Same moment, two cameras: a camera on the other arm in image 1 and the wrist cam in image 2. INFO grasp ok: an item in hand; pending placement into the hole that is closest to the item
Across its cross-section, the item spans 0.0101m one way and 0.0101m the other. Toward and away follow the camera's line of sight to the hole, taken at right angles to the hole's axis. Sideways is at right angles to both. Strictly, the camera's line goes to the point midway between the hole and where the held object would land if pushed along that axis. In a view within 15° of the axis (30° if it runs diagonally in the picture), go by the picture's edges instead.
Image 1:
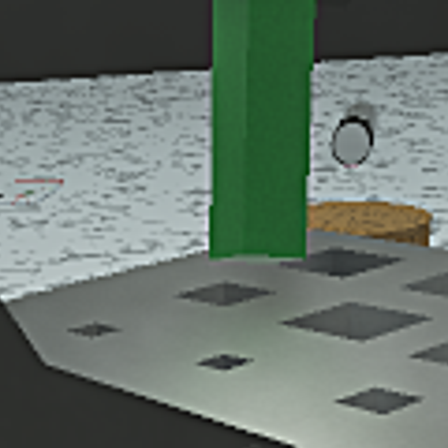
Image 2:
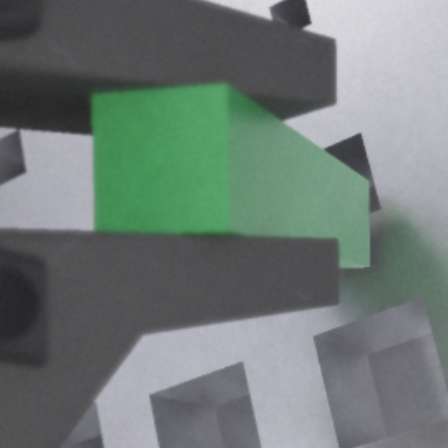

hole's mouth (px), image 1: (224, 293)
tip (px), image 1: (257, 259)
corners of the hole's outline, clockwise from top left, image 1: (173, 295), (224, 281), (276, 292), (224, 306)
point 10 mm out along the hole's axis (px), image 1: (222, 216)
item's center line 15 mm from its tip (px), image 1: (260, 140)
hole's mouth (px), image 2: (333, 186)
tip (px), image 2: (327, 225)
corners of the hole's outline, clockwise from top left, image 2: (287, 164), (361, 132), (381, 209), (305, 239)
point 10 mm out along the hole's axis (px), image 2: (296, 162)
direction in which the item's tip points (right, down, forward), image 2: [0.28, -0.01, 0.96]
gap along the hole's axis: 3.6 mm
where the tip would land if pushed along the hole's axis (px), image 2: (339, 232)
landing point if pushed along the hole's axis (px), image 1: (257, 286)
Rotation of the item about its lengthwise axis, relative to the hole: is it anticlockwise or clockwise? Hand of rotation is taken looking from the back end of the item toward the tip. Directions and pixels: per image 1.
clockwise
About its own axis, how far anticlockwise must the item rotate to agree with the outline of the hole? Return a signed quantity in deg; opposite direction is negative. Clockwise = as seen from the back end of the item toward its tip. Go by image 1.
17
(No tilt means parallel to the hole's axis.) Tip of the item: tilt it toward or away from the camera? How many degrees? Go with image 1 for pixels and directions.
Away, 16°
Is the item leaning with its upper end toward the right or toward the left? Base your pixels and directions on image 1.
Its upper end is leaning toward the right.
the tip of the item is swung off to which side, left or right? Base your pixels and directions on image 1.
left
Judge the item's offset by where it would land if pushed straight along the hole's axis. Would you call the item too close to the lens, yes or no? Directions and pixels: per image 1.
No
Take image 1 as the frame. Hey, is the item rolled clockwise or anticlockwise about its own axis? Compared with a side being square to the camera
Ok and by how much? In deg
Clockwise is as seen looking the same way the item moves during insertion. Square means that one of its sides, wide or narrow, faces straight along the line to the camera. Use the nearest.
anticlockwise, 29°
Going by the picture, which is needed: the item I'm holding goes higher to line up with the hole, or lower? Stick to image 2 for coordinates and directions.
higher
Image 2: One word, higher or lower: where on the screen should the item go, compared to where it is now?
higher
